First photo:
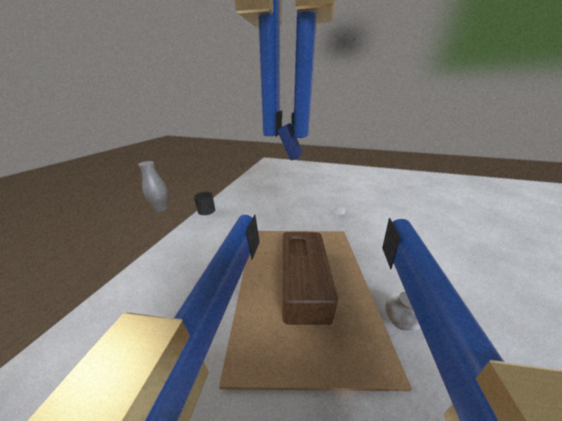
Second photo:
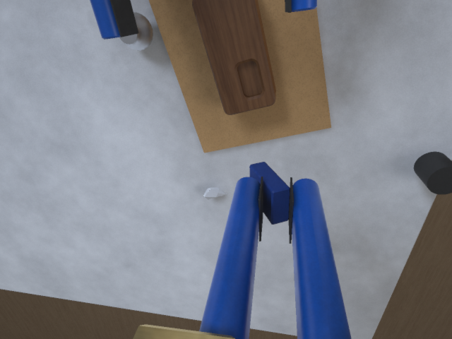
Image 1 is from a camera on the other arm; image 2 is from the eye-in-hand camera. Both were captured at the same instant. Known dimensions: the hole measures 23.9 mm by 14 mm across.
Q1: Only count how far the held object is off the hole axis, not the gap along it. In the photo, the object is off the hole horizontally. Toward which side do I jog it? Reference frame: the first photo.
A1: The right side
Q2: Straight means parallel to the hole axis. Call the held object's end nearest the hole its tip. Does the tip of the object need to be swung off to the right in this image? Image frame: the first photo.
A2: No.
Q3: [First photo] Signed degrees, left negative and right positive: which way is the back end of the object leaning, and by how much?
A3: -26°
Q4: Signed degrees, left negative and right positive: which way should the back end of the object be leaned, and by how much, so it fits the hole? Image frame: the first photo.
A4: +26°
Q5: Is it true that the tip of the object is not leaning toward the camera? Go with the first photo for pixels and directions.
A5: No
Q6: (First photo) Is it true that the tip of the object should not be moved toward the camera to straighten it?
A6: Yes
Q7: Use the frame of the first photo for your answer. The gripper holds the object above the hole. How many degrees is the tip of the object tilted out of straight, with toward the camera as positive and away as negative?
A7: +3°
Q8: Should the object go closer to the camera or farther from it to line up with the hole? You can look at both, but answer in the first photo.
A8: Closer
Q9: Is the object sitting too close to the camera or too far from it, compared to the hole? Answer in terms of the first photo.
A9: Too far
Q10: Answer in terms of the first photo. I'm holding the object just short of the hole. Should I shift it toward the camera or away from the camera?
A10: I should shift it toward the camera.
